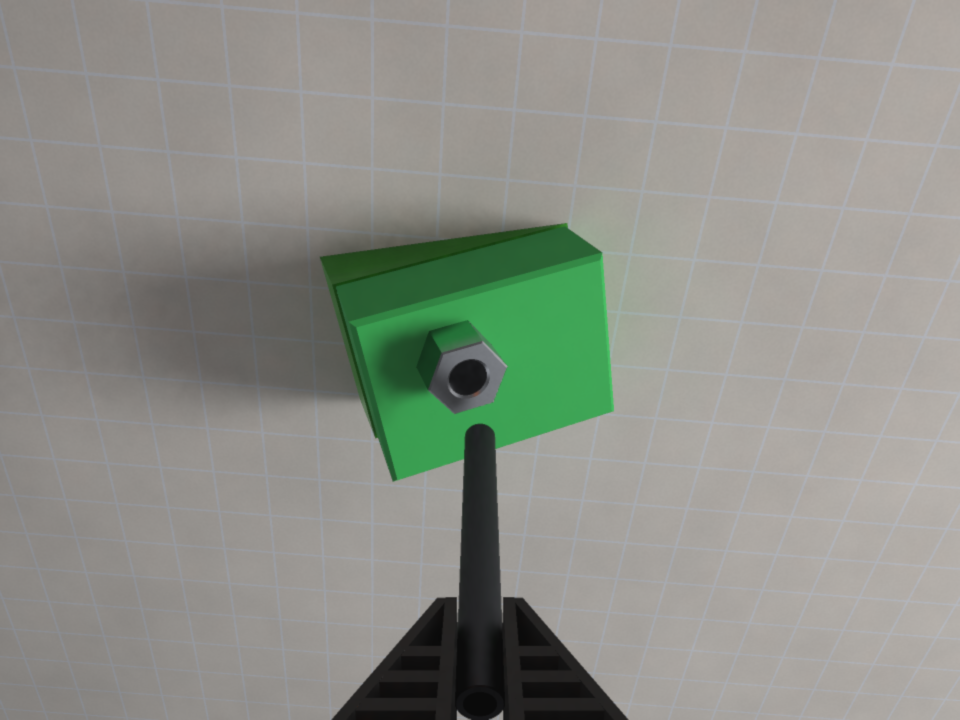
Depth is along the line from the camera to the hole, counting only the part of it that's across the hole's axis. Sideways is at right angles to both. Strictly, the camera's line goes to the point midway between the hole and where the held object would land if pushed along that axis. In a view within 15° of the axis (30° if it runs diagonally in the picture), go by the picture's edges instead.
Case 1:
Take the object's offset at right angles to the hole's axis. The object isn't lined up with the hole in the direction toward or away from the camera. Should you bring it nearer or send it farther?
Nearer
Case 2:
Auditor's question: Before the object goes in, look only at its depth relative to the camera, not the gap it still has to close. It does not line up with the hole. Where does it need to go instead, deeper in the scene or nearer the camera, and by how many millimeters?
Nearer the camera, 9.3 mm
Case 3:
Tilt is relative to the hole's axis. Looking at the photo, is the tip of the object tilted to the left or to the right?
To the right.
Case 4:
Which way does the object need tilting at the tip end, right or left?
Left
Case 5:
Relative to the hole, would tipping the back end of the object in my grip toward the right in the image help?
Yes
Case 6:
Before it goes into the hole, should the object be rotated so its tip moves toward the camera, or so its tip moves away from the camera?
It should be rotated so its tip moves toward the camera.
